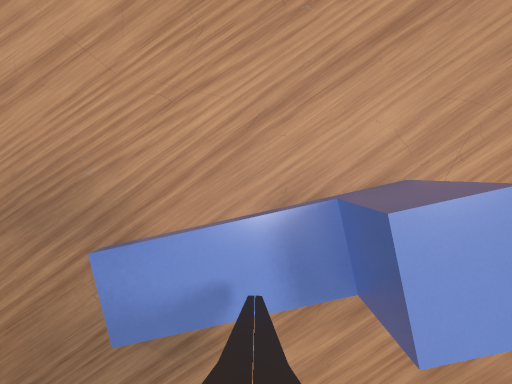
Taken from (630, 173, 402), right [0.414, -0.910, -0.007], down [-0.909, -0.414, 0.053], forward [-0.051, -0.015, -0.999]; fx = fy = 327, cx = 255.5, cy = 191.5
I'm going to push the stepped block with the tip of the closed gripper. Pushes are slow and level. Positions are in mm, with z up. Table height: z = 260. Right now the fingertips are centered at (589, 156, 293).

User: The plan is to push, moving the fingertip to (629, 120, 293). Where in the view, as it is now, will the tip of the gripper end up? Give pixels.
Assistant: (401, 241)

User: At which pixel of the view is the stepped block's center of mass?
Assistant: (333, 258)

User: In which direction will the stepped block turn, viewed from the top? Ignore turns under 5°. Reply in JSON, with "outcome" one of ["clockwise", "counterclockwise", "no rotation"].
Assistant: {"outcome": "no rotation"}
